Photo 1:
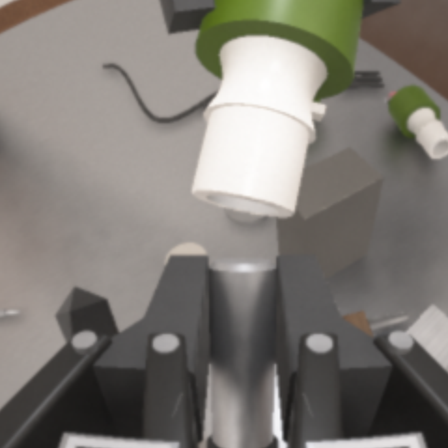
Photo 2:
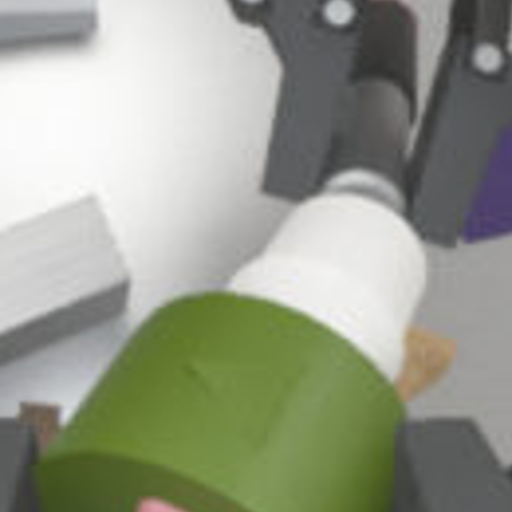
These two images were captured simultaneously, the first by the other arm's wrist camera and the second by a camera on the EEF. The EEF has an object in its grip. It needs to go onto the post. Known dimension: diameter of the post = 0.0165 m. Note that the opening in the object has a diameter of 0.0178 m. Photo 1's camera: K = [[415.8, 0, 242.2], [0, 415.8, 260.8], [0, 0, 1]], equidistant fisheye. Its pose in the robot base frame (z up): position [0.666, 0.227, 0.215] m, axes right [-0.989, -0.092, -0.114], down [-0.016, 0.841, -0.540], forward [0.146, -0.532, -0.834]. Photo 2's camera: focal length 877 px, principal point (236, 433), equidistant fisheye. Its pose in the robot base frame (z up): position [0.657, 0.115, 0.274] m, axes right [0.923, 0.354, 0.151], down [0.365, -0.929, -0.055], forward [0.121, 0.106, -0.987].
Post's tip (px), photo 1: (242, 260)
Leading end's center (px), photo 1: (242, 204)
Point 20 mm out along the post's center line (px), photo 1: (242, 177)
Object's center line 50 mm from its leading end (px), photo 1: (281, 29)
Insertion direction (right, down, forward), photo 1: [0.00, 0.99, 0.11]
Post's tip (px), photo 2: (358, 216)
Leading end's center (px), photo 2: (353, 258)
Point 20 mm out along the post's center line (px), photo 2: (350, 279)
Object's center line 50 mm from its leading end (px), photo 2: (228, 482)
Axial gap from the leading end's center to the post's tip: 13.5 mm
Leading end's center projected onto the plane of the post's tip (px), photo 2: (358, 218)
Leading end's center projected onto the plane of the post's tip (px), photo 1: (242, 260)
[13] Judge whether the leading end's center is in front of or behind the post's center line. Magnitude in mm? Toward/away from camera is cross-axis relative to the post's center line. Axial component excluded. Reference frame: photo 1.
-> Behind, 0.3 mm
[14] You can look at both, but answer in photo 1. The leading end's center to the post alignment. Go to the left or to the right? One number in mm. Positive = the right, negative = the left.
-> +0.1
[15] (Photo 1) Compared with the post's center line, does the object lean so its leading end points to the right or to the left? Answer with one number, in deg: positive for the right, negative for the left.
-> -12
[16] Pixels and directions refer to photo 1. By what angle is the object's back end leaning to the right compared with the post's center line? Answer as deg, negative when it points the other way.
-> +12
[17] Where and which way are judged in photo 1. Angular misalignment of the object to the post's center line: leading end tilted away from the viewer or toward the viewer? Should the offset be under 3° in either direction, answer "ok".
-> Toward
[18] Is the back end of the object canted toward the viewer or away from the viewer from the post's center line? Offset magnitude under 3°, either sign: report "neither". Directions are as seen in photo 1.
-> Away
